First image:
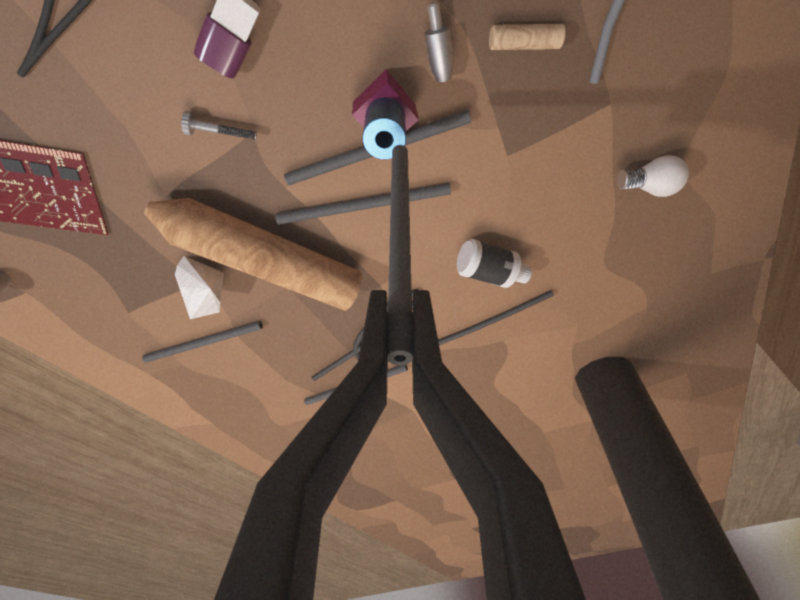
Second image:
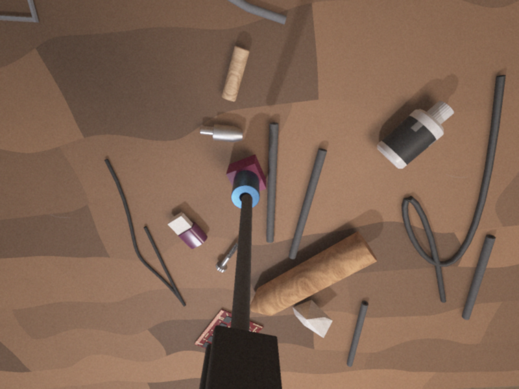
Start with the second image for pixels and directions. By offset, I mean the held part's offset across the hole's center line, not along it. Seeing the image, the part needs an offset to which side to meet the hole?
The left

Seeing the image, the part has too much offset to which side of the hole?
The right

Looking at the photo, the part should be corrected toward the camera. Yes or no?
No
